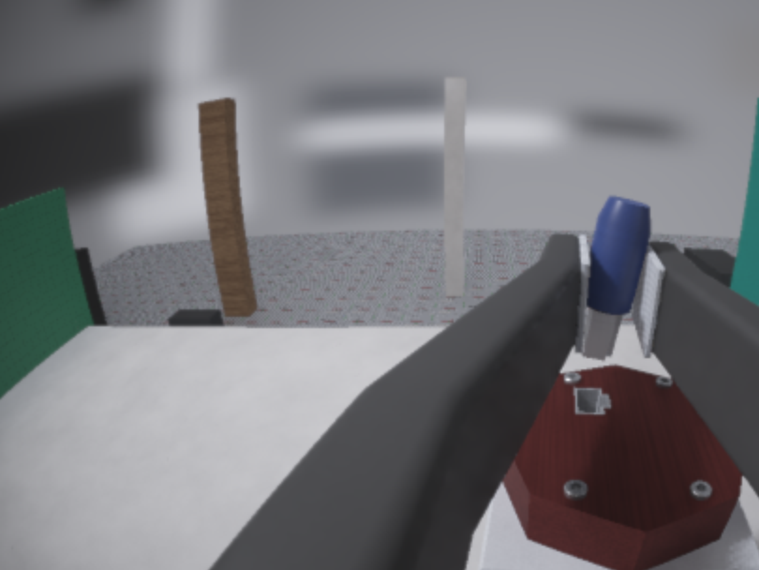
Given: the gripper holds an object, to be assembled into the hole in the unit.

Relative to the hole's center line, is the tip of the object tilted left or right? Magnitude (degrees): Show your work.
Tip at x=592, y=350
30 mm back along its center line: x=617, y=252
If it were straight, that would be at x=602, y=251
The difference has a component of 14.6 px right
At about 3.7 px/mm, that's 14.6 / 3.7 = 3.9 mm
Its tail end leans asin(3.9 / 30) = 7° that way, so its tip points left
So: 7° left

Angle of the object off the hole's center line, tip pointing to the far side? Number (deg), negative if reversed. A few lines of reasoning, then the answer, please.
If it were straight, the object would be seen about 62° from end-on
It's seen about 66° from end-on
Its tail end leans 66 - 62 = 4° to the far side, so its tip points to the near side
So: -4

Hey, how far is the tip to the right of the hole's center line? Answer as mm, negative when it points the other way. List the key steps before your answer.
Tip at x=592, y=350, hole at x=588, y=400
Gap along the axis ≈ 14.4 mm
Pushed straight in, it lands at x=587, y=391
Its miss has a component of 2.3 px left
Scale that way ≈ 3.29 px/mm
Offset = 2.3 / 3.29 = 0.7 mm
So: -0.7

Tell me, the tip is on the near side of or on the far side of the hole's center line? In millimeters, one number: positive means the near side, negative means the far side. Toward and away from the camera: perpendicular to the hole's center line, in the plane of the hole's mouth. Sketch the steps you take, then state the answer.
Tip at x=592, y=350, hole at x=588, y=400
Gap along the axis ≈ 14.4 mm
Pushed straight in, it lands at x=587, y=391
Its miss has a component of 9.2 px to the far side
Scale that way ≈ 1.83 px/mm
Offset = 9.2 / 1.83 = 5.0 mm
So: -5.0

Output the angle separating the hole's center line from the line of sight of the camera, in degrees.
56
